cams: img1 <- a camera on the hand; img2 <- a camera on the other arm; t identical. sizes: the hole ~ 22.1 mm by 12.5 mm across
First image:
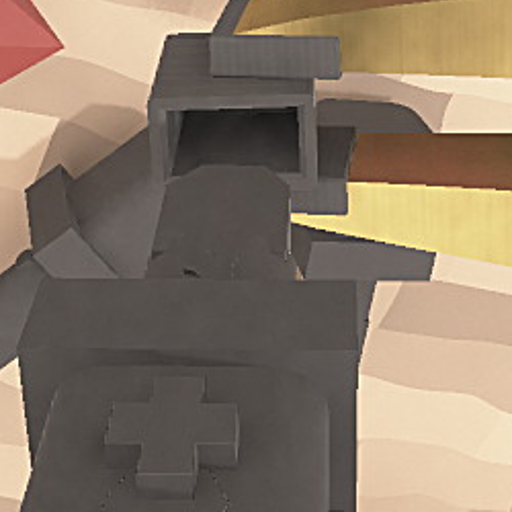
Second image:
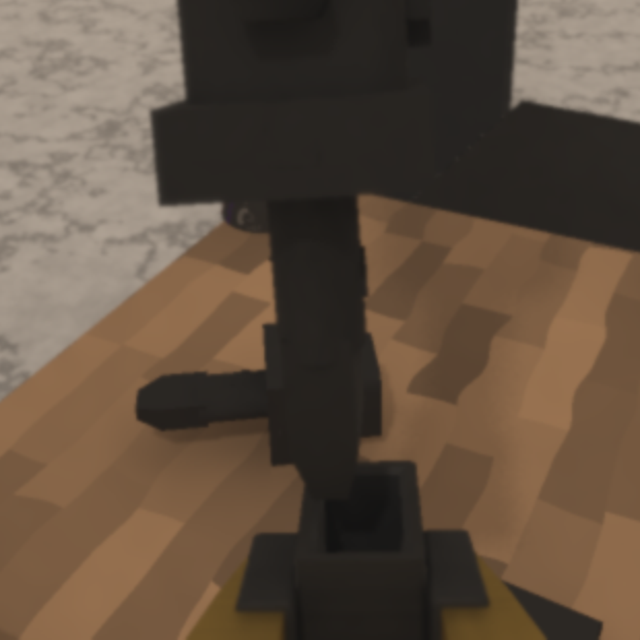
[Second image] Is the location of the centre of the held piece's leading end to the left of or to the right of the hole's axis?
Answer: left
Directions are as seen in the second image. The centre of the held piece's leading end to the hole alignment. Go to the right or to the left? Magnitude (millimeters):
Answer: right, 4.1 mm
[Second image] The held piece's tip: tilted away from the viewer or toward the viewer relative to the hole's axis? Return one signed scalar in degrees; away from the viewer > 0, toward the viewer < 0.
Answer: -1
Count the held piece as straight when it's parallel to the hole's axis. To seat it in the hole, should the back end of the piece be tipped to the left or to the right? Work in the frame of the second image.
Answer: right
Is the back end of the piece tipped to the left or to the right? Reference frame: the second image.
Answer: left
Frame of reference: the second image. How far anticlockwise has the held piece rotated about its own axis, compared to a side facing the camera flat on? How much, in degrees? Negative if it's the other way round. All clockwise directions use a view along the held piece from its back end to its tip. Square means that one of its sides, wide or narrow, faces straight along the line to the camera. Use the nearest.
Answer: -6
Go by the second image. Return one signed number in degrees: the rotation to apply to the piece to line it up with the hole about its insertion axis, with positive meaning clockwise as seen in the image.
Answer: -2
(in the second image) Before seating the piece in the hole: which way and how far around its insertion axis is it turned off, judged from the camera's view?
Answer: clockwise 2°
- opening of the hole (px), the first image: x=233, y=145
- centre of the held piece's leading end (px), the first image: x=233, y=178
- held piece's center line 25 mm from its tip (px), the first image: x=220, y=276
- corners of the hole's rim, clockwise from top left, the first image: x=164, y=113, x=297, y=109, x=300, y=175, x=170, y=179
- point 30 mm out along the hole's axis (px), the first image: x=220, y=250
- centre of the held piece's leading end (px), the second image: x=333, y=482
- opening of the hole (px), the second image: x=360, y=505
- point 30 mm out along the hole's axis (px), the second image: x=356, y=316
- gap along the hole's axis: 3.9 mm
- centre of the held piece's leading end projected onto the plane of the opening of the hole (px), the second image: x=334, y=506
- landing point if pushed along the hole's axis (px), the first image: x=235, y=166
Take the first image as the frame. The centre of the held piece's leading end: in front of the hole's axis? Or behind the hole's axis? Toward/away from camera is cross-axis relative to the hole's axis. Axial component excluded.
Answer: behind
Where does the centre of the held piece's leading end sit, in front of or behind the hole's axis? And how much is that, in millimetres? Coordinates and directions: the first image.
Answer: behind, 4.0 mm
